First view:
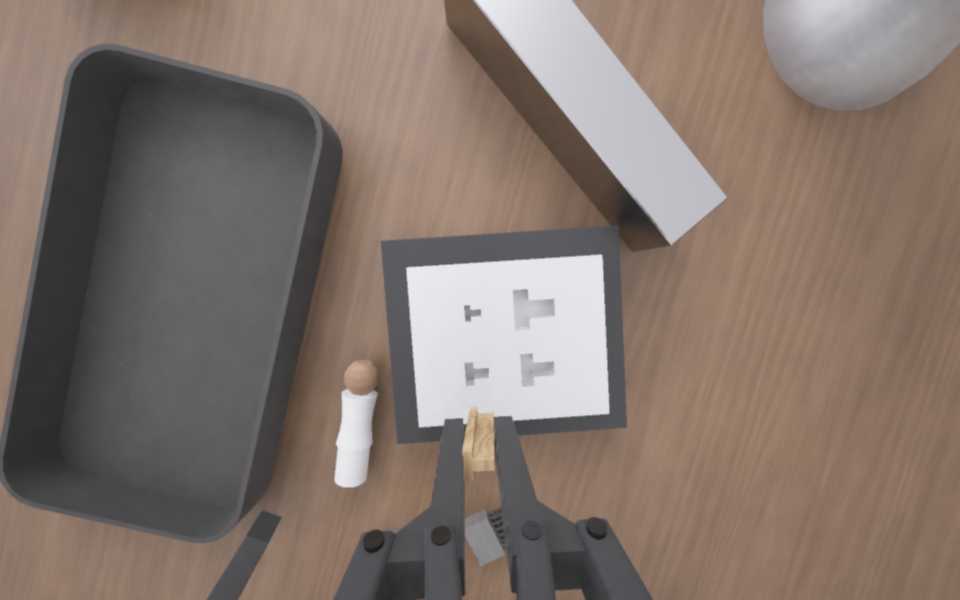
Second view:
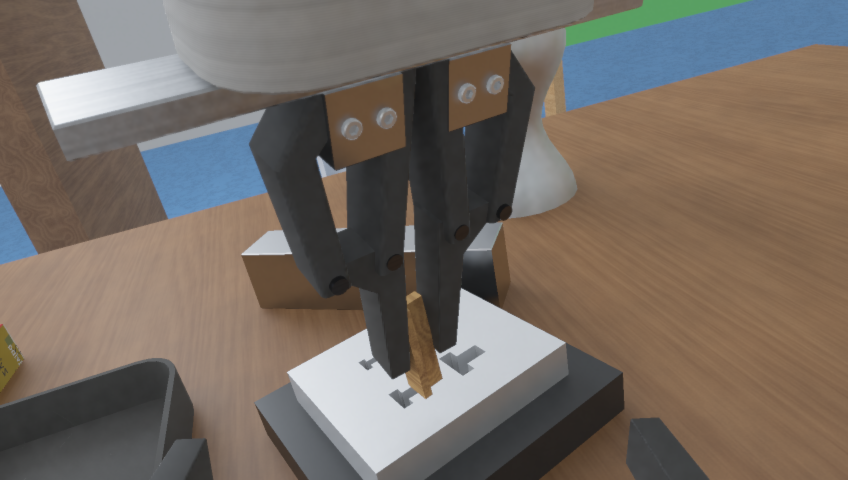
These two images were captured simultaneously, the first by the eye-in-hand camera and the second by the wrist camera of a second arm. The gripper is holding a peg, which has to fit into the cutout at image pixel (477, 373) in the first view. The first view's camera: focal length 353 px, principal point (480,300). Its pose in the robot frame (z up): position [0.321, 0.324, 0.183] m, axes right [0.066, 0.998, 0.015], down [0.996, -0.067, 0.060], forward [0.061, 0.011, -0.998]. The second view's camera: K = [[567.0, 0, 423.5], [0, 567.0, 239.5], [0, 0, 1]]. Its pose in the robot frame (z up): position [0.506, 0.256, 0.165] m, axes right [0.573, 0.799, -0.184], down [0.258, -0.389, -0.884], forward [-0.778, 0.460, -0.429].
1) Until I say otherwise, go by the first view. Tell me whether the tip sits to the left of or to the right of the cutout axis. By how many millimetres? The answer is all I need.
Right, 1.5 mm
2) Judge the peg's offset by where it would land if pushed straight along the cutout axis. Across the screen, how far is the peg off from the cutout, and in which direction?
1.5 mm to the right
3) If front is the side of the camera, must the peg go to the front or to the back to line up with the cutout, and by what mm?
To the front, 14.4 mm.
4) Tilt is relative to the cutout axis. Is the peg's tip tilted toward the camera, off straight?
Yes.
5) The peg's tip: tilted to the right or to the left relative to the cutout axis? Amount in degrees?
Right, 3°
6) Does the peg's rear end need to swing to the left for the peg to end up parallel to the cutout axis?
No
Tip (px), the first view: (482,417)
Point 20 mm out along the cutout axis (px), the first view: (477,388)
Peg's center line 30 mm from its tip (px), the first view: (479,458)
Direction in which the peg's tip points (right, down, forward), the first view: [0.04, -0.11, 0.99]
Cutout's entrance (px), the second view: (408,393)
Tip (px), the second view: (428,384)
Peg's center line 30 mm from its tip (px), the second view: (408,311)
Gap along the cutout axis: 12.2 mm
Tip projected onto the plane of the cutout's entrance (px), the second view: (435,412)
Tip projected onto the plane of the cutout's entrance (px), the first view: (481,406)
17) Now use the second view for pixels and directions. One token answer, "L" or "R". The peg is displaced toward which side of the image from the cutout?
R
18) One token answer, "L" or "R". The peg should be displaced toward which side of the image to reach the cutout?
L
